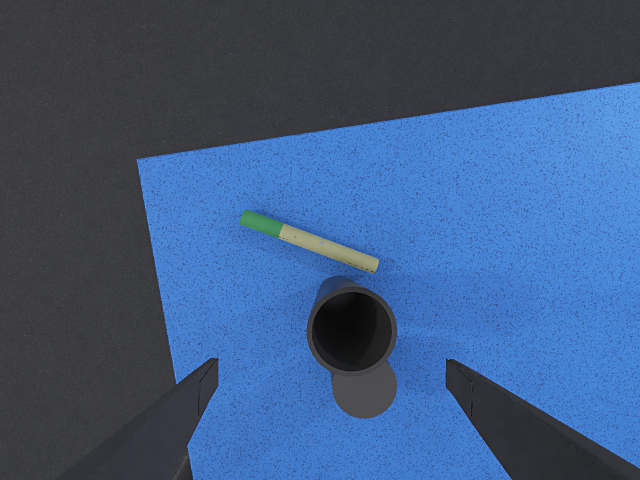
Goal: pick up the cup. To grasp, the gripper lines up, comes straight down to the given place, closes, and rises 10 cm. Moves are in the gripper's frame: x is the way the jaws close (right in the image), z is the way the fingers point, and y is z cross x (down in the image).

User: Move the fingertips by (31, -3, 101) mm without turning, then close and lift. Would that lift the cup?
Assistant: Yes

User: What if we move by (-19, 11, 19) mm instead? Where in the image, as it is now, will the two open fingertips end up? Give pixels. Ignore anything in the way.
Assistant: (192, 376) and (392, 377)

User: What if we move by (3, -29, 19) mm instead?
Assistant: (235, 297) and (436, 299)

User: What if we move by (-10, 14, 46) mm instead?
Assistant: (223, 360) and (395, 361)

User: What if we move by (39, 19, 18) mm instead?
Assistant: (307, 394) and (505, 395)
